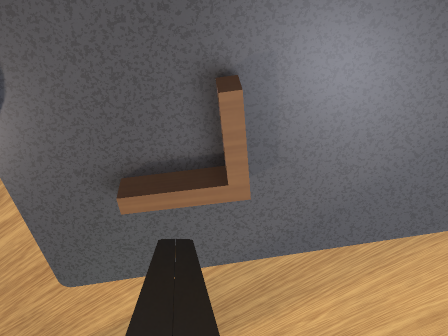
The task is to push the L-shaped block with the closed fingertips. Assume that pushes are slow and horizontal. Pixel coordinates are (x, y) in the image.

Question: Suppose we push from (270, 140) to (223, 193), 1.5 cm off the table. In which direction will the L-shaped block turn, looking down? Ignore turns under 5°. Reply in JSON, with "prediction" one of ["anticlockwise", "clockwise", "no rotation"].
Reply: {"prediction": "clockwise"}
